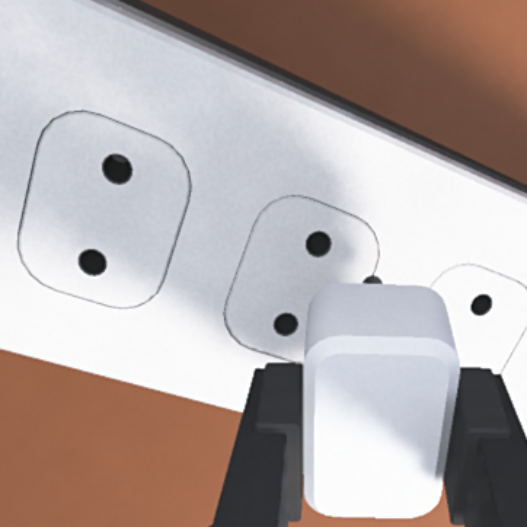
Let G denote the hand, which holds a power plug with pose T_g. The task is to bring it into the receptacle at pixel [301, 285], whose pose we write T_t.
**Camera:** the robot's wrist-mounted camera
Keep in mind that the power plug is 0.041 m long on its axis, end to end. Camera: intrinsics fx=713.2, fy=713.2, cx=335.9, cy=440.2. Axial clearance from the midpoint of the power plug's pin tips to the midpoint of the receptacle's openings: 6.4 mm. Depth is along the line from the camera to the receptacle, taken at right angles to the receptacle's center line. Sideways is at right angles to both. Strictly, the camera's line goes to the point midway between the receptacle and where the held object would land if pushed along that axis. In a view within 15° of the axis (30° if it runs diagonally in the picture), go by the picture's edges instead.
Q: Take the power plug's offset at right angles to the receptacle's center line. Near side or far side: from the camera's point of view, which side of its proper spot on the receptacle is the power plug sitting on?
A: Far side
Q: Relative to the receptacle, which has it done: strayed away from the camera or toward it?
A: away
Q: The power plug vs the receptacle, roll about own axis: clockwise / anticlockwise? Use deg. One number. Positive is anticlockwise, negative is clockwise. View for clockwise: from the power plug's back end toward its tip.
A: 23
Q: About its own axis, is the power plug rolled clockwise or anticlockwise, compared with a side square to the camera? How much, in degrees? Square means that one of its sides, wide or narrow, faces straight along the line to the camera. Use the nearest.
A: 6° clockwise
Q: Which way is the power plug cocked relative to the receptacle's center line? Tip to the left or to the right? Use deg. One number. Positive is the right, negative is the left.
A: 14
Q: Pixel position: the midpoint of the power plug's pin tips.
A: [369, 323]
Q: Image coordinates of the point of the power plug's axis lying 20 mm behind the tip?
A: [373, 375]
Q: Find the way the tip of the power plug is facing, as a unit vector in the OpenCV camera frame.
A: [0.01, -0.63, 0.78]
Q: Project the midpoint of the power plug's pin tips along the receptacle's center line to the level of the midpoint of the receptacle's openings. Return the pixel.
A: [362, 312]
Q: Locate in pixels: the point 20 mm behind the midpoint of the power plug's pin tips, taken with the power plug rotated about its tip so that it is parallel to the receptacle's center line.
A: [395, 364]
